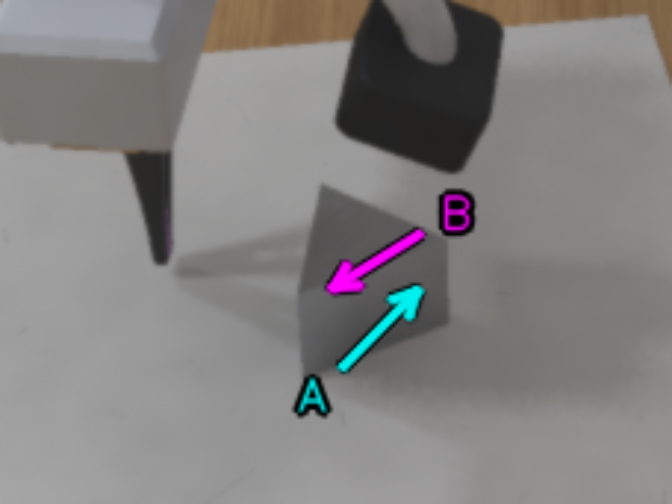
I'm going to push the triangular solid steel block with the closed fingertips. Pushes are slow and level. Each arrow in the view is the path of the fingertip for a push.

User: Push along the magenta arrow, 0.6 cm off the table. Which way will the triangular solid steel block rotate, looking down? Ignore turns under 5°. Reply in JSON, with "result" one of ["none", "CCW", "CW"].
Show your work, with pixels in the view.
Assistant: The push goes from (419, 234) to (332, 287).
In the view, it goes mostly left.
The center of mass is at (357, 281). Projected to the push's height, it's at (358, 309).
The push's line passes above the center of mass.
Pushing left, above the center of mass, turns it counterclockwise.
Answer: {"result": "CCW"}
